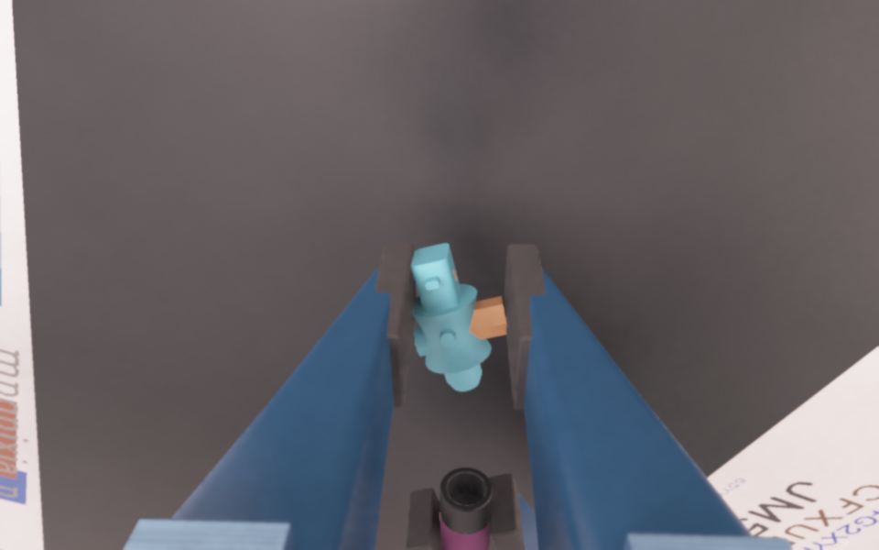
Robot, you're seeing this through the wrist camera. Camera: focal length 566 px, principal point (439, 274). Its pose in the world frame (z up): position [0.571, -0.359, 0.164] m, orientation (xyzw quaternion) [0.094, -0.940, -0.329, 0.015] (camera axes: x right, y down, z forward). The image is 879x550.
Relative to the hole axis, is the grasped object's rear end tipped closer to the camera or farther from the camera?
farther
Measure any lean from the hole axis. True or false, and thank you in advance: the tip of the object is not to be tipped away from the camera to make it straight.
False
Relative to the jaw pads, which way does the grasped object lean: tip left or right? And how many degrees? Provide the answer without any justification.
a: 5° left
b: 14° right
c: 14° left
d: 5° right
b
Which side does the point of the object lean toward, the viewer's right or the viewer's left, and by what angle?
The viewer's right, 15°
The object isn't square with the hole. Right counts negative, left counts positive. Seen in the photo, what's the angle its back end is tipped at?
15°
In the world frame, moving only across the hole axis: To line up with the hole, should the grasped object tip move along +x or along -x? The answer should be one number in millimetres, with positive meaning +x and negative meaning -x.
-0.2
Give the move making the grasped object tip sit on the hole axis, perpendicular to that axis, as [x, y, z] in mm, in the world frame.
[-0.2, -1.4, 10.7]
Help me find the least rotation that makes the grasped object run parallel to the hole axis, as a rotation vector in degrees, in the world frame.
[-9, 0, -14]
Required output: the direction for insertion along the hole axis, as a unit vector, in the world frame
[-0.20, 0.97, 0.13]
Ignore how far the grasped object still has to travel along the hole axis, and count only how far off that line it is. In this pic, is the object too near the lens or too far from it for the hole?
Too far
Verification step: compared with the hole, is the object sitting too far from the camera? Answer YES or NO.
YES
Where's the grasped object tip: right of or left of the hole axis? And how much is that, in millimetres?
0.7 mm left
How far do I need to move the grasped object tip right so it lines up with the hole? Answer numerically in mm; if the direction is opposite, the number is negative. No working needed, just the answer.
0.7
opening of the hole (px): (466, 487)
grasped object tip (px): (466, 383)
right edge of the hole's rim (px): (485, 488)
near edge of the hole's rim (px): (466, 504)
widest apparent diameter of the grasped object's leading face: 27 px
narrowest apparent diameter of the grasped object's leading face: 14 px
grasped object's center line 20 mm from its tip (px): (448, 318)
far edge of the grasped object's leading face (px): (466, 376)
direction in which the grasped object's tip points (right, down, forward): [0.25, 0.90, 0.35]
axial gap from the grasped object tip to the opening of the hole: 28.9 mm
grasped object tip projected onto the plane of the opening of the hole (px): (464, 457)
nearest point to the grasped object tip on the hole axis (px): (468, 412)
